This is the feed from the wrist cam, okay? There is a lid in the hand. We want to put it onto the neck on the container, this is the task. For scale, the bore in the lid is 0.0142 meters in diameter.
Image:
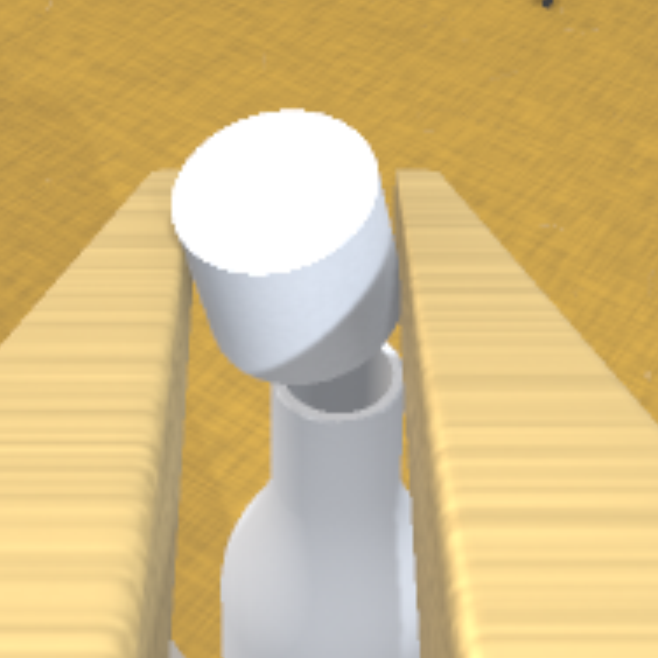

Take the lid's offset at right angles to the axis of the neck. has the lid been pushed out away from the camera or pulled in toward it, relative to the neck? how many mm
pulled in toward the camera, 4.4 mm

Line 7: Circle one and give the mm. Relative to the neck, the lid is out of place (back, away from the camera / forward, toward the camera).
Forward, toward the camera, 4.4 mm

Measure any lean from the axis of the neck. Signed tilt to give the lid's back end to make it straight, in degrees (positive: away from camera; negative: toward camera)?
+10°

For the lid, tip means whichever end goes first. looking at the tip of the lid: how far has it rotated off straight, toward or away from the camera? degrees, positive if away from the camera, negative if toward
+10°

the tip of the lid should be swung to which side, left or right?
left

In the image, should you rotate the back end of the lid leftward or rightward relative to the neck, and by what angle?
Rightward, 10°
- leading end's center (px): (307, 301)
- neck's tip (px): (338, 371)
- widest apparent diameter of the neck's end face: 134 px
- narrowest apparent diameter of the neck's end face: 98 px
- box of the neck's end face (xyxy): [271, 324, 405, 422]
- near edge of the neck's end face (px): (338, 423)
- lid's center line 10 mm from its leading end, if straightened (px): (307, 209)
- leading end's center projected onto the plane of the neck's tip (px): (306, 407)
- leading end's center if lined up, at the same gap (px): (339, 267)
